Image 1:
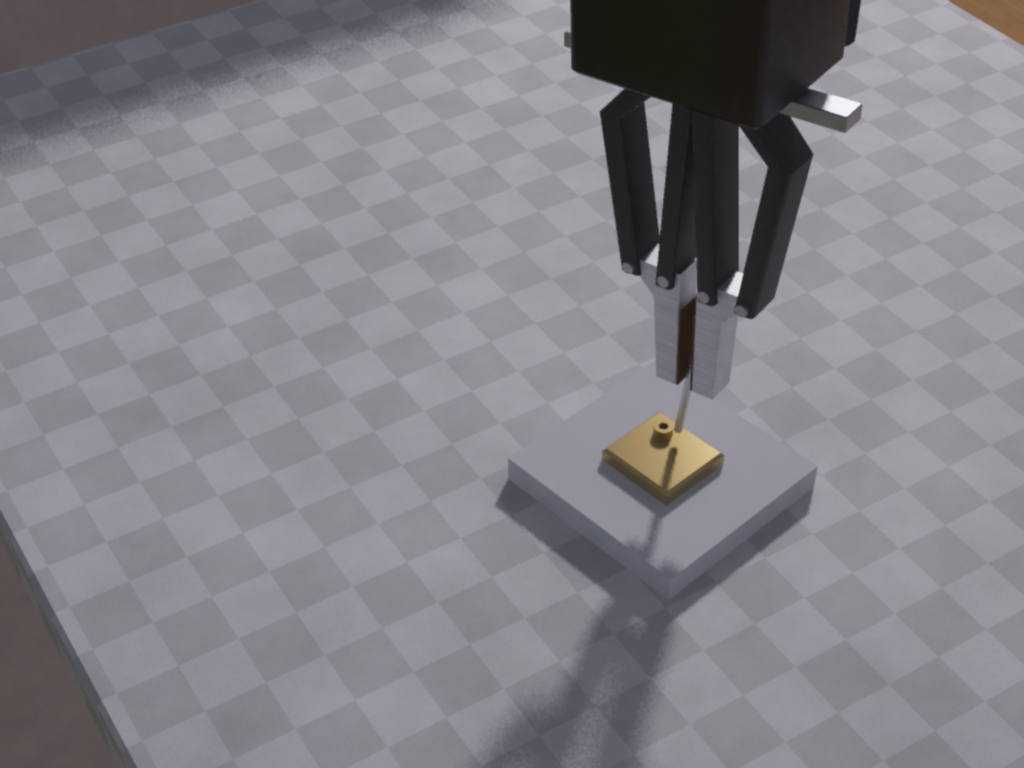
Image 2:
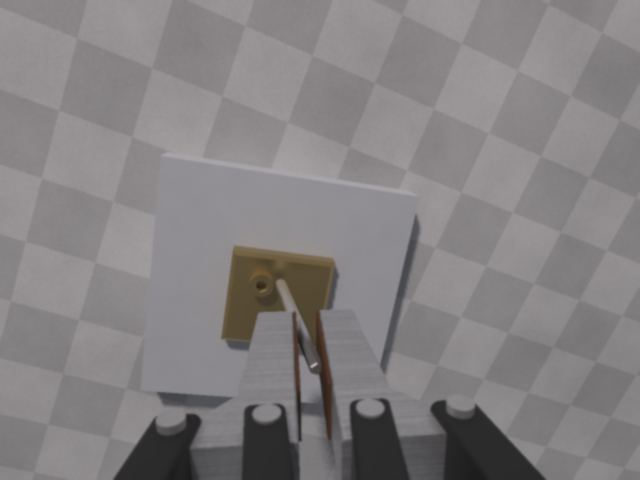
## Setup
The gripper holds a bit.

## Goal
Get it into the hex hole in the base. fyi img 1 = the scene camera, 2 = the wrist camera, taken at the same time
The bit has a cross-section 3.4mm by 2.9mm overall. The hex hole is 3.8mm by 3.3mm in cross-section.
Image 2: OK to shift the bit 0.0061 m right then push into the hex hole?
No. That move goes the wrong way. Swing the bit's rear end 7° left and 3° toward the camera, pivoting on its tip. Roll it 10° clockwise, as seen from its rear end. Move the bit 0.0061 m left. Then guide it straight in.
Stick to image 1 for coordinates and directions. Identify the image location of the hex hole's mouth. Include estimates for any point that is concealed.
x=663, y=425
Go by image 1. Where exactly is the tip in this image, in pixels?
x=678, y=430
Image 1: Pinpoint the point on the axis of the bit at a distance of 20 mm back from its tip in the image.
x=685, y=396
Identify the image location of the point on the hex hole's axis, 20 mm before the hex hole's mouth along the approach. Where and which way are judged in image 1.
x=666, y=388
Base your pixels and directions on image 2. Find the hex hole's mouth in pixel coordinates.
x=261, y=286
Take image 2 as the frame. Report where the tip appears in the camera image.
x=280, y=283
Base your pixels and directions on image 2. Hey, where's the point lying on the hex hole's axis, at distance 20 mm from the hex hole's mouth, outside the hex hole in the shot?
x=262, y=312
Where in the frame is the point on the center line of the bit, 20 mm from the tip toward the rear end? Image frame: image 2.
x=292, y=311
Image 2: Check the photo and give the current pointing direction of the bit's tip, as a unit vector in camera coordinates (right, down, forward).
[-0.25, -0.31, 0.92]
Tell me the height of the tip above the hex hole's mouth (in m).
0.0003
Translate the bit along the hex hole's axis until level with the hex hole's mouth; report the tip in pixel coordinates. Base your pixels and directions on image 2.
x=280, y=282
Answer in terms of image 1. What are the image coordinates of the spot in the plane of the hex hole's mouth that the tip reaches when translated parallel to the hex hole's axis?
x=677, y=431
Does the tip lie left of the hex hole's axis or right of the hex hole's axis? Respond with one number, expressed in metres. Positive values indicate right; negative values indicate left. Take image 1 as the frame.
0.0057
